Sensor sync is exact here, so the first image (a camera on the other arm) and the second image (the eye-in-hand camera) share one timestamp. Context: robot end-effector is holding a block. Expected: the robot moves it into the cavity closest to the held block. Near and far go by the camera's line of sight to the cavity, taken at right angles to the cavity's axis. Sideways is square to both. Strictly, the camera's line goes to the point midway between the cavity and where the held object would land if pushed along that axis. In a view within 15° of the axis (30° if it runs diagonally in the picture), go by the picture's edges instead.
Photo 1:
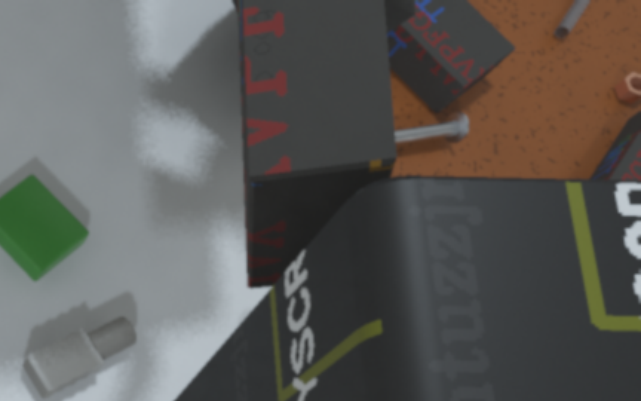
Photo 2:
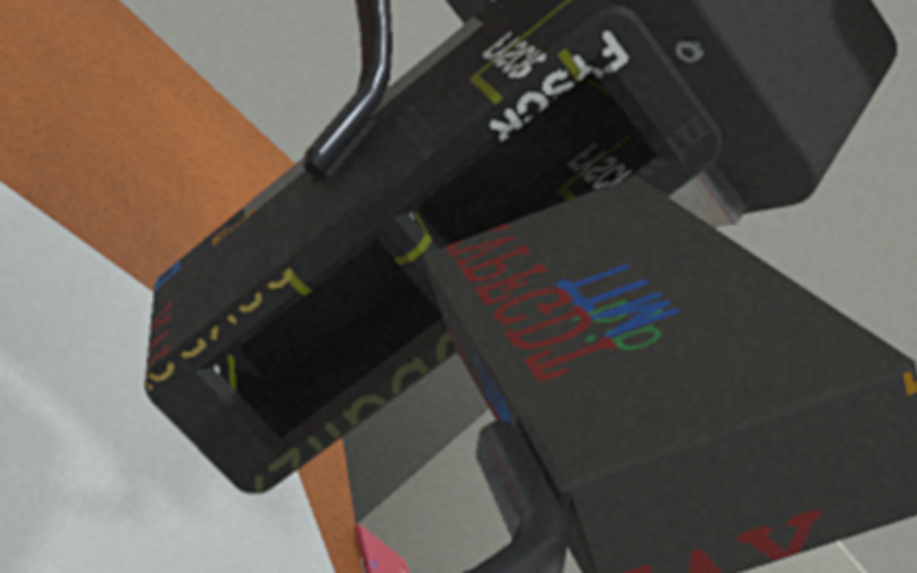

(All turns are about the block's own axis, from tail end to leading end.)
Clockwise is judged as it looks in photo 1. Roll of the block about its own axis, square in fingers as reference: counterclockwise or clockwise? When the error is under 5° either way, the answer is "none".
clockwise
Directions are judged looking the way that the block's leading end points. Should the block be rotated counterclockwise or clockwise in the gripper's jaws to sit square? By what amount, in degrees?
clockwise, 24°
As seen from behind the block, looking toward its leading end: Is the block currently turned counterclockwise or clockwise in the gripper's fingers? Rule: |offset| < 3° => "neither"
counterclockwise
